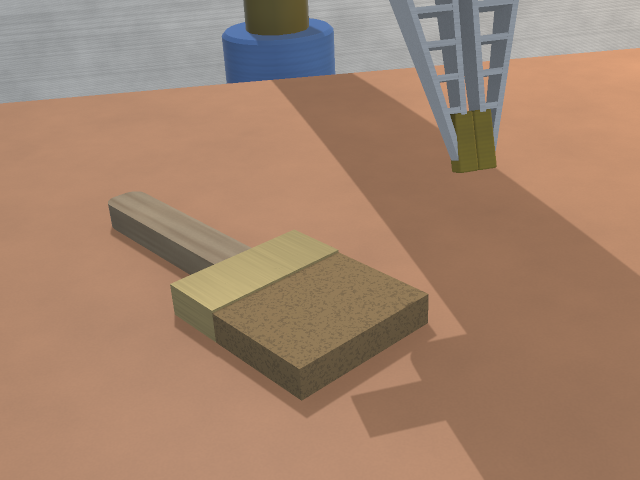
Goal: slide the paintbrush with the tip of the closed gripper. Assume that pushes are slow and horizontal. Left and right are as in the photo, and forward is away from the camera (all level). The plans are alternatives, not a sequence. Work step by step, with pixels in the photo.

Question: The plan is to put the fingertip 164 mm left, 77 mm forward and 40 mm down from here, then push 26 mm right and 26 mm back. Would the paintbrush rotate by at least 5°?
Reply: Center of mass: (251, 278)
Path: (96, 201) to (138, 222)
Looking along the push, its line passes 1 mm left of the center of mass.
That leaves almost no lever to turn it.
Answer: No.

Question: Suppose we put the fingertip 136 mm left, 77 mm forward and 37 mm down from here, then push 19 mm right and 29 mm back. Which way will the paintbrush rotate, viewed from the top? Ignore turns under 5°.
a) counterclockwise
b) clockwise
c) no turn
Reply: Center of mass: (251, 278)
Path: (154, 194) to (184, 218)
The line of the push goes through the center of mass.
That leaves almost no lever to turn it.
Answer: c
